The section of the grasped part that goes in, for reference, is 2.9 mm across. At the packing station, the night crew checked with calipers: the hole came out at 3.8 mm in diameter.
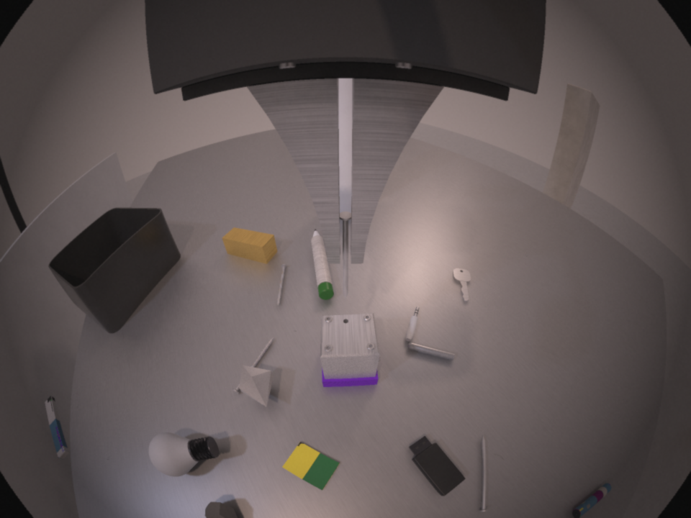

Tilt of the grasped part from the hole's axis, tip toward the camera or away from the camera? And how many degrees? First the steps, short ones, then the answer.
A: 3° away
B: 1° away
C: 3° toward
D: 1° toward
If it were straight, the grasped part would be seen about 42° from end-on
It's seen about 39° from end-on
Its rear end leans 42 - 39 = 3° toward the camera, so its tip points away from the camera
So: A
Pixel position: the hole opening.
(345, 321)
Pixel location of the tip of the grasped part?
(345, 298)
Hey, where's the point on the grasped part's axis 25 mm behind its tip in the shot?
(345, 269)
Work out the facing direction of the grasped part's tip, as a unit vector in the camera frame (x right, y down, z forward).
[0.00, 0.74, 0.67]
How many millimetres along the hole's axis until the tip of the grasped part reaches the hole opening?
25.7 mm
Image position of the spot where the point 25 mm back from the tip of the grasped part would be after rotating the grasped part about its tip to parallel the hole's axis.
(344, 268)
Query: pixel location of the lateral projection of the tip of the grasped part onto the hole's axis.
(345, 296)
